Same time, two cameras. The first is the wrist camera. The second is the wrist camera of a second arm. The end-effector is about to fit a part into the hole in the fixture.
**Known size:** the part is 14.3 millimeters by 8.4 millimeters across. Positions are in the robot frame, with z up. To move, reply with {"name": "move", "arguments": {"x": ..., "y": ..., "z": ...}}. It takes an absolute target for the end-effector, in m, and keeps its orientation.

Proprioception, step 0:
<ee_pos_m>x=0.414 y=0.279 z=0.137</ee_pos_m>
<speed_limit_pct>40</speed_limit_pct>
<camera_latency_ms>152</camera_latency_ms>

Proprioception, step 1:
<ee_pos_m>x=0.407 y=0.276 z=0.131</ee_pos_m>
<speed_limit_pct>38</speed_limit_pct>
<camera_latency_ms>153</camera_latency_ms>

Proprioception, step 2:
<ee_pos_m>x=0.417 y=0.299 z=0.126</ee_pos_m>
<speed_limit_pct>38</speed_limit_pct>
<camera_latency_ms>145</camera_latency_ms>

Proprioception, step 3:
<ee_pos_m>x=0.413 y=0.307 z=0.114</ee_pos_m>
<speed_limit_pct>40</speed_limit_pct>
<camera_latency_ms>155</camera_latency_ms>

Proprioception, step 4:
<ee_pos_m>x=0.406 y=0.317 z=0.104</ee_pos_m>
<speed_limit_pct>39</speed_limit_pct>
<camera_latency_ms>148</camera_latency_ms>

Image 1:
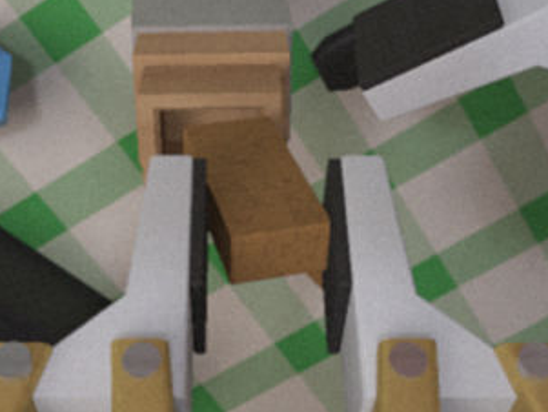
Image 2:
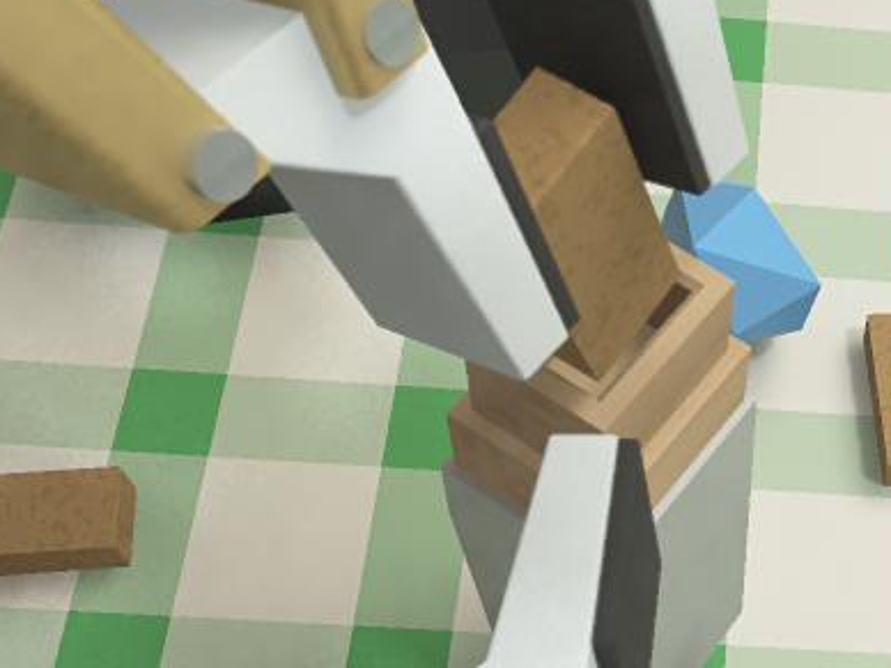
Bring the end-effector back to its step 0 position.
{"name": "move", "arguments": {"x": 0.414, "y": 0.279, "z": 0.137}}

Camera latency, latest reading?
148 ms
